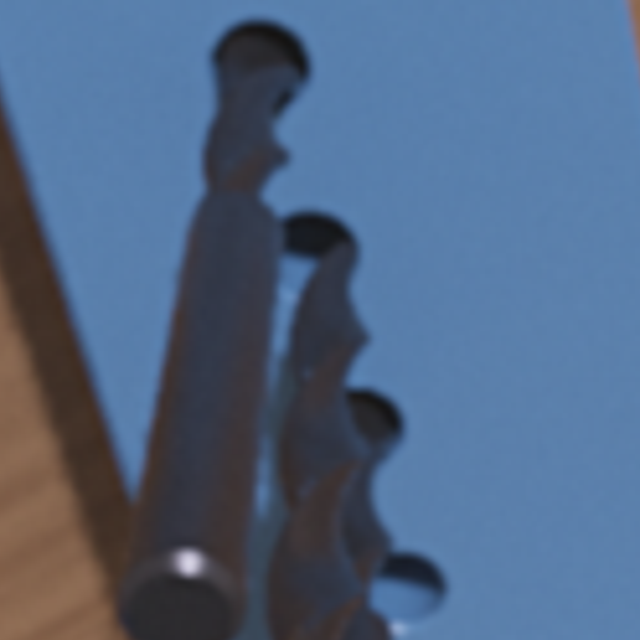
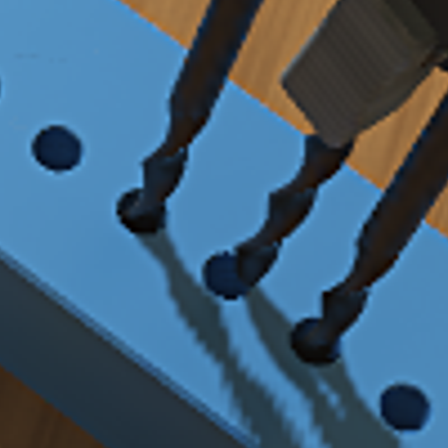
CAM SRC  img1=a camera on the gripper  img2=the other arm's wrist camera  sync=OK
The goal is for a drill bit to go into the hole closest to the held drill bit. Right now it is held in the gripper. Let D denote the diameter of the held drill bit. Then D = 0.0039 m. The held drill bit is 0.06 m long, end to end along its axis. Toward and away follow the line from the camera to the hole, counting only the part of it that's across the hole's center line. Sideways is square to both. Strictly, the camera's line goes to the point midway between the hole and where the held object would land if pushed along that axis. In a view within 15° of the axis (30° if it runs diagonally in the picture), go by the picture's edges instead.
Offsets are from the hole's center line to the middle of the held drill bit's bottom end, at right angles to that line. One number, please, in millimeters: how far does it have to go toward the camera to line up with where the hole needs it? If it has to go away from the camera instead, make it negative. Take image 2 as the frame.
+0.9 mm
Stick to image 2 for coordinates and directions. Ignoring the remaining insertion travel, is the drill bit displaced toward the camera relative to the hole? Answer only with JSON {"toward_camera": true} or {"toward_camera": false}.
{"toward_camera": false}
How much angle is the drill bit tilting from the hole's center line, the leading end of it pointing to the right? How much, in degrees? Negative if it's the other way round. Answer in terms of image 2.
-3
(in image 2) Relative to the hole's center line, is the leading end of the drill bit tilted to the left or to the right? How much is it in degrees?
3° left
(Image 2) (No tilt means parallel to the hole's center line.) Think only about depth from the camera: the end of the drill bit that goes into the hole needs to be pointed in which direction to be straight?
Toward the camera
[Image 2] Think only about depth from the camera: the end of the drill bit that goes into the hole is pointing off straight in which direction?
Away from the camera
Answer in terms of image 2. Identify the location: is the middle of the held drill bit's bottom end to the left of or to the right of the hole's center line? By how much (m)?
0.0009 m right
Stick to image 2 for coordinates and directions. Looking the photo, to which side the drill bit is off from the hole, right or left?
Right
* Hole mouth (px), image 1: (310, 256)
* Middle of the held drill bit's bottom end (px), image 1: (334, 272)
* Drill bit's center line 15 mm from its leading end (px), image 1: (323, 443)
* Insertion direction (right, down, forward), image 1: [0.01, -0.46, 0.89]
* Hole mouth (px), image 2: (229, 276)
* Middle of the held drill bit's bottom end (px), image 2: (244, 269)
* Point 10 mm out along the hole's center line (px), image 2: (259, 219)
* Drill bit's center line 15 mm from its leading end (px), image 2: (298, 189)
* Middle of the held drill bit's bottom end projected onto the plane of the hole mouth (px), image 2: (242, 273)
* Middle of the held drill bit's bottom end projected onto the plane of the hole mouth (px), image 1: (335, 265)
